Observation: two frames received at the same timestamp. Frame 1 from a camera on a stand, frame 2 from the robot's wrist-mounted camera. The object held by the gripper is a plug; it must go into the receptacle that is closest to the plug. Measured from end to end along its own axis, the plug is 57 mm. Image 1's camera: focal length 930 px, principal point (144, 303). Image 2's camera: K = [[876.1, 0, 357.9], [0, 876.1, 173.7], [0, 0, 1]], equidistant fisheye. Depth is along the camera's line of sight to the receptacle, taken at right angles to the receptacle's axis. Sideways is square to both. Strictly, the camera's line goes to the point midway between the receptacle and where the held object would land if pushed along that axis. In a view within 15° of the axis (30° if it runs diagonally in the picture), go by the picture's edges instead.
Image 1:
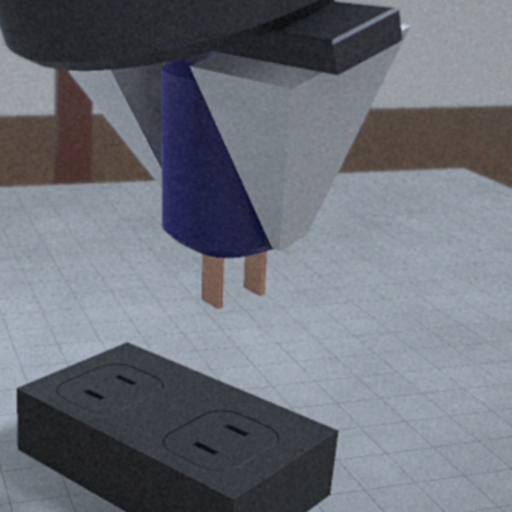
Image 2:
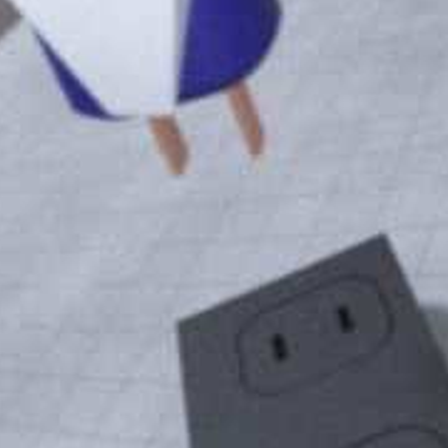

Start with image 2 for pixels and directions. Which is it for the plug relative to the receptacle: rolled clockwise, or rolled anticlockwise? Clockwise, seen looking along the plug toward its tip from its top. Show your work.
Across its tip, its midline runs from (178, 167) to (264, 145)
Matched to the receptacle, that would run from (177, 173) to (264, 140)
So it's rolled about 14° clockwise
Answer: Clockwise
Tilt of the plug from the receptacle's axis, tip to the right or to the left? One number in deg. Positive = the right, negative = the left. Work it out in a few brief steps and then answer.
Tip at (220, 156)
10 mm back along its center line: (196, 101)
If it were straight, that would be at (193, 103)
The difference has a component of 4.0 px to the right
At about 6.81 px/mm, that's 4.0 / 6.81 = 0.6 mm
Its top leans asin(0.6 / 10) = 3° that way, so its tip points to the left
Answer: -3
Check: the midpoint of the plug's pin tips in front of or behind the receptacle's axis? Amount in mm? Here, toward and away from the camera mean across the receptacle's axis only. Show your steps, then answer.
Image 2: tip at (220, 156), receptacle at (312, 332)
Image 1: tip at (233, 298), receptacle at (221, 438)
Let g be the gap along the axis, d the offset away from image 2's camera, and s the offset to the right in image 2
s ≈ 0.4 mm
In image 2 it looks 29.9 mm out along the axis: 0.76 g + 0.65 d = 29.9
In image 1 it looks 33.3 mm out along the axis: 0.86 g - 0.24 d - 0.45 s = 33.3
Solving: g = 39.0 mm, d = 0.4 mm
Answer: Behind, 0.4 mm
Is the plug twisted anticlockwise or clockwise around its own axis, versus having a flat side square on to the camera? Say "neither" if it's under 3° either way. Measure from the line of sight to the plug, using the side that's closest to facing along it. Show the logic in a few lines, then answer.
Across its tip, its midline runs from (178, 167) to (264, 145)
Square to the camera, that would run from (178, 175) to (263, 137)
So it's rolled about 20° clockwise
Answer: Clockwise
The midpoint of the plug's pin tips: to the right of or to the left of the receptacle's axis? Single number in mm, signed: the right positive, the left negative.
0.4
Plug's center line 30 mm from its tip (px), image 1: (237, 176)
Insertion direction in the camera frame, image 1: [-0.03, 0.92, 0.38]
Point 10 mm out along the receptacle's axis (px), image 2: (290, 293)
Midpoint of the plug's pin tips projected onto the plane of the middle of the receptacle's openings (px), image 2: (313, 329)
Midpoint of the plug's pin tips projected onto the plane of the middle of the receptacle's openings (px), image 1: (222, 440)
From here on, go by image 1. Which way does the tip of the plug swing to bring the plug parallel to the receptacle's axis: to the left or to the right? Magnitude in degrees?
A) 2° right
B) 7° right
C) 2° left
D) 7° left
C
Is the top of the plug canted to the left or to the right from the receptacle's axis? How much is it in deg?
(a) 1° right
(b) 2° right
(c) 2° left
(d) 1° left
c
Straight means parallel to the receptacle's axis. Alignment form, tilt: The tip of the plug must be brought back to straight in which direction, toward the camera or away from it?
The tip must be brought back 3° toward the camera.
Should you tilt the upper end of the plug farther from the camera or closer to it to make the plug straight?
farther
